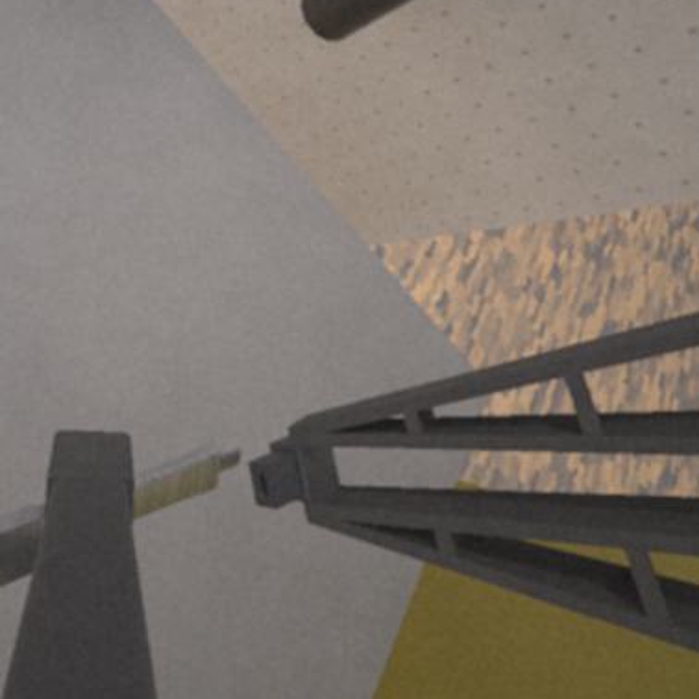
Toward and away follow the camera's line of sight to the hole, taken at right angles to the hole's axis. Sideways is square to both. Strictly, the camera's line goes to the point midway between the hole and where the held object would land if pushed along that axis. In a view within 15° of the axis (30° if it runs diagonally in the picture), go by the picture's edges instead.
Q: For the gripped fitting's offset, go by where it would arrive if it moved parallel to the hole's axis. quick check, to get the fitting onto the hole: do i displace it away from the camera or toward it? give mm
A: toward the camera, 1 mm
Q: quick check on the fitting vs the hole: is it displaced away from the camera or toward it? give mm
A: away from the camera, 1 mm
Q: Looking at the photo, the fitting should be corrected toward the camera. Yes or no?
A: Yes
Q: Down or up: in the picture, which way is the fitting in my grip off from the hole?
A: up
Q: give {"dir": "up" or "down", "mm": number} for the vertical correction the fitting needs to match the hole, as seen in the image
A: {"dir": "down", "mm": 7}
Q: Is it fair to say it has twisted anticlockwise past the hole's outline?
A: No
